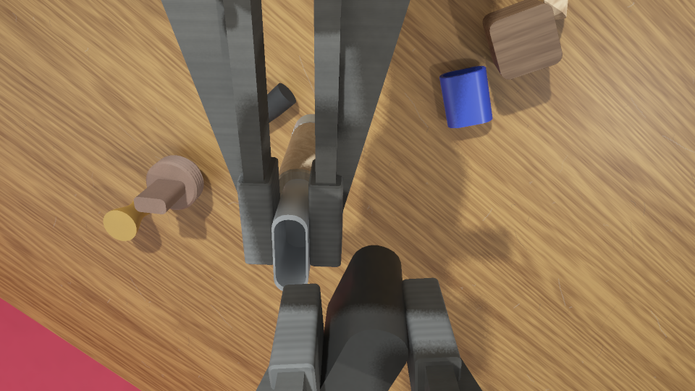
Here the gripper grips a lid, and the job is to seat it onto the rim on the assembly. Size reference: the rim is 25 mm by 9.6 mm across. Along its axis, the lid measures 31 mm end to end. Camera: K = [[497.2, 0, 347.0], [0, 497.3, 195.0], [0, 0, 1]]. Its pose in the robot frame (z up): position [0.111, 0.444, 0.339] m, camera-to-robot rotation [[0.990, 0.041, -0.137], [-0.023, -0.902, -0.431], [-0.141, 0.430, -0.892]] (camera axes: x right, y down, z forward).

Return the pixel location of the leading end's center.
[363, 288]
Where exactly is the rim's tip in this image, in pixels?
[290, 255]
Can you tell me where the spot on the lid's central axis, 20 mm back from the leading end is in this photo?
[361, 342]
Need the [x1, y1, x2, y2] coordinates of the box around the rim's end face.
[271, 215, 308, 292]
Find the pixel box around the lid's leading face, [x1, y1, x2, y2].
[327, 244, 401, 328]
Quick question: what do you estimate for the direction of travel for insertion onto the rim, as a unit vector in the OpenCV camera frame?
[0.02, -0.44, 0.90]
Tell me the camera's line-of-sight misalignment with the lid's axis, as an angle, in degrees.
37
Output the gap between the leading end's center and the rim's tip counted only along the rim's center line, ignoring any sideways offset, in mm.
6.9
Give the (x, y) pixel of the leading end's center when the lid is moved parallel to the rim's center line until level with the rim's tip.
[362, 273]
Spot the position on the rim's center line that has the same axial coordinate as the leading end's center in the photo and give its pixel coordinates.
[287, 270]
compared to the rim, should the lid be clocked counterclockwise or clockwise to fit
counterclockwise
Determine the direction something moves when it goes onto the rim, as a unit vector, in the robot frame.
[-0.12, 0.01, -0.99]
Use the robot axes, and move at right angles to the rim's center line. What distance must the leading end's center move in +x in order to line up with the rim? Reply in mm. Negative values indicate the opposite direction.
-19.5
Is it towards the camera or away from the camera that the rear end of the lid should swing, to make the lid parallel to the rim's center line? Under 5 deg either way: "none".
none
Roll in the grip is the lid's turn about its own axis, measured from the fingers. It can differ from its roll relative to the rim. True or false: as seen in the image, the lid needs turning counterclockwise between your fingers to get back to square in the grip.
True
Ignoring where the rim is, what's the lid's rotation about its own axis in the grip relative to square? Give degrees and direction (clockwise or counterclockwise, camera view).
26° clockwise
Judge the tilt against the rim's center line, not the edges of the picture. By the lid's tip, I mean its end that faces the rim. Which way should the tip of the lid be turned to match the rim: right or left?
Left
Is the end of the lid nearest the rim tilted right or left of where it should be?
right
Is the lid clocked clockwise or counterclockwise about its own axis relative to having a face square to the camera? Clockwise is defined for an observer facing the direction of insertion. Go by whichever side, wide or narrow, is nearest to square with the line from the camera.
Clockwise
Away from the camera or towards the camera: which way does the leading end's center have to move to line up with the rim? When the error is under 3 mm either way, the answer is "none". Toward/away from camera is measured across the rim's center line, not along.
Towards
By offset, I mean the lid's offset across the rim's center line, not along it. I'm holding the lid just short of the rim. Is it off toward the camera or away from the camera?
It's off away from the camera.
